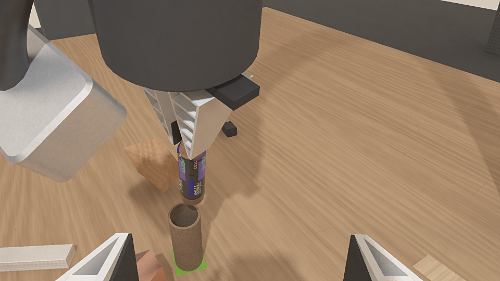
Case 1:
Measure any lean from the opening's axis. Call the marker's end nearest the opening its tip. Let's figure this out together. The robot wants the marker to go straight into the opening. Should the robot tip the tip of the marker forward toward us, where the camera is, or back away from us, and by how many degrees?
Forward toward us, 8 degrees.
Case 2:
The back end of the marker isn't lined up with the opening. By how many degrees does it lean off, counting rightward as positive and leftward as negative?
+2°
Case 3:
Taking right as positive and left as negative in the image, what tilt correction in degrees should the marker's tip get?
2°
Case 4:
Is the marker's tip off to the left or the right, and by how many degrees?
The left, 2°
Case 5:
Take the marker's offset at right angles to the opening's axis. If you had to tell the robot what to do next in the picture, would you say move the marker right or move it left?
I'd say move it left.
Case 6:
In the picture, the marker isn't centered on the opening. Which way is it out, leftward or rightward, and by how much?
Rightward, 7 mm
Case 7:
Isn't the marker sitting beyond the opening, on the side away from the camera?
Yes
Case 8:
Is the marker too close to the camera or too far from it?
Too far
